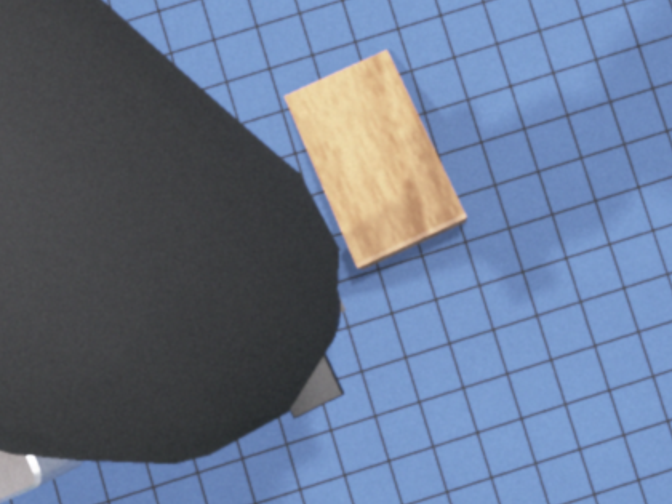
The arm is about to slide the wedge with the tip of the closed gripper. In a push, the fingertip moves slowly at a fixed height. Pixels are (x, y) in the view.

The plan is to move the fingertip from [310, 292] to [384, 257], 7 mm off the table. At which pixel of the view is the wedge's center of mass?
[384, 180]

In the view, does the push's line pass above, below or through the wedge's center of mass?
Below it

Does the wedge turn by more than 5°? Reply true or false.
true
